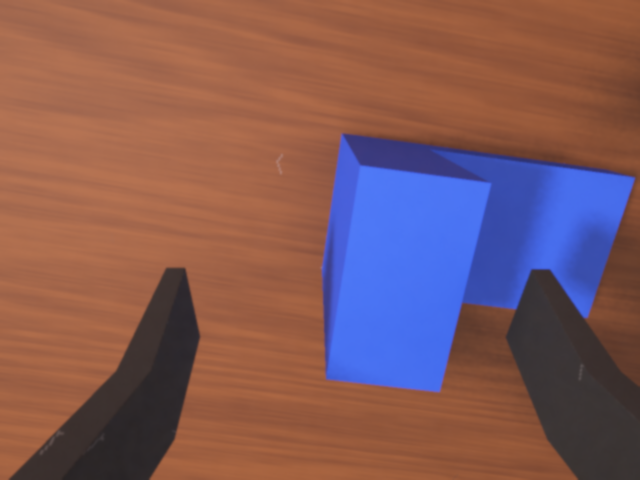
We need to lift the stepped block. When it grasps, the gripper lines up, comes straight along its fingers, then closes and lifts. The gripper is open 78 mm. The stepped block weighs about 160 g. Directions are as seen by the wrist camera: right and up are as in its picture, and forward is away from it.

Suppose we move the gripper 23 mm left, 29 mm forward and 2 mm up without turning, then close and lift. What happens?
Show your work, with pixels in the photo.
Open fingertips: [143, 283] and [403, 284]
Their height above the table: 44 mm
Way in: a finger hits the stepped block at [438, 391].
Answer: A finger hits the stepped block on the way in.

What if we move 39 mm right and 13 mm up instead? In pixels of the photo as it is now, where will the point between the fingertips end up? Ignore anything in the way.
[518, 251]

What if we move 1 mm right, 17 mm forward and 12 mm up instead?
[355, 254]
